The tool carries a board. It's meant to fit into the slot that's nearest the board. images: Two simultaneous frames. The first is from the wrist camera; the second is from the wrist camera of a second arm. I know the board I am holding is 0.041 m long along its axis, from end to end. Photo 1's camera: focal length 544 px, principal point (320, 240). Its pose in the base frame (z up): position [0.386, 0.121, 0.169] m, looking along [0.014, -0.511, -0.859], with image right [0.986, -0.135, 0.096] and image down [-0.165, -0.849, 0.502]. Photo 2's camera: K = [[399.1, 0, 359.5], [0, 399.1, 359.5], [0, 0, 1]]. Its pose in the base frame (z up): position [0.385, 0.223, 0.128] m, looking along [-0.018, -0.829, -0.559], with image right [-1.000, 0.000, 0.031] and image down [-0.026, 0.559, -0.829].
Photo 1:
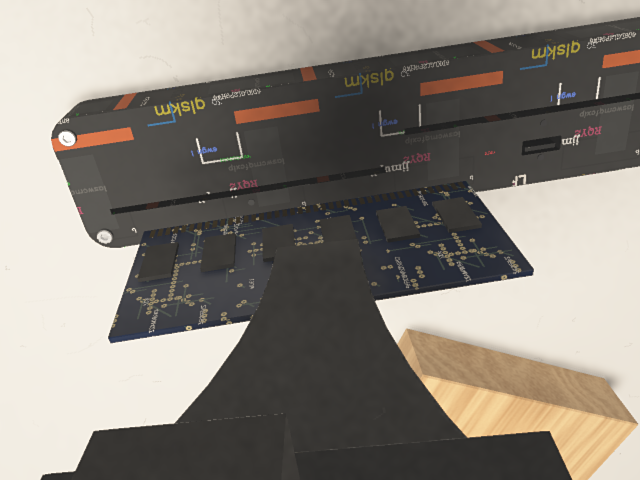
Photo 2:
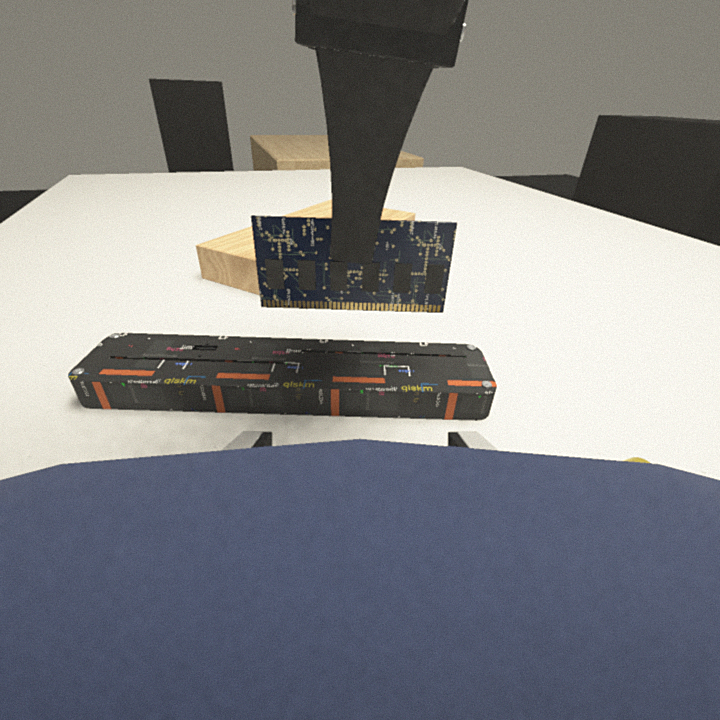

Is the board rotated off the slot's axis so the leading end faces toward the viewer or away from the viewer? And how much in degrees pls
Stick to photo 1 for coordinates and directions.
1 degree toward
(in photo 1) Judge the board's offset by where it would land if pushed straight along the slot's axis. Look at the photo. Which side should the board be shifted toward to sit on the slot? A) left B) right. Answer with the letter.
A
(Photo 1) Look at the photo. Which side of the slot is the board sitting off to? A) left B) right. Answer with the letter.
B
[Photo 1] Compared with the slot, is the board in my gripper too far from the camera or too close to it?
It's too close to the camera.
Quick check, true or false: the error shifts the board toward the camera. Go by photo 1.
True
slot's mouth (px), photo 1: (248, 190)
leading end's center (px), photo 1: (306, 208)
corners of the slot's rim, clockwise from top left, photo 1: (114, 208), (380, 167), (381, 173), (116, 214)
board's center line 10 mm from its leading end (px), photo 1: (309, 227)
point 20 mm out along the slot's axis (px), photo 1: (247, 221)
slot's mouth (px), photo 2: (383, 353)
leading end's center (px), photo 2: (352, 309)
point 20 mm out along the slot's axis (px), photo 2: (386, 319)
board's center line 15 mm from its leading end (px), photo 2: (353, 279)
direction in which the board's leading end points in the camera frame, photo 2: [-0.03, 0.84, 0.54]
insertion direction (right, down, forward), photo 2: [-0.03, 0.83, 0.56]
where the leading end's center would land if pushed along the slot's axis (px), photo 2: (351, 357)
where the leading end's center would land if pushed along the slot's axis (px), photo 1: (300, 168)
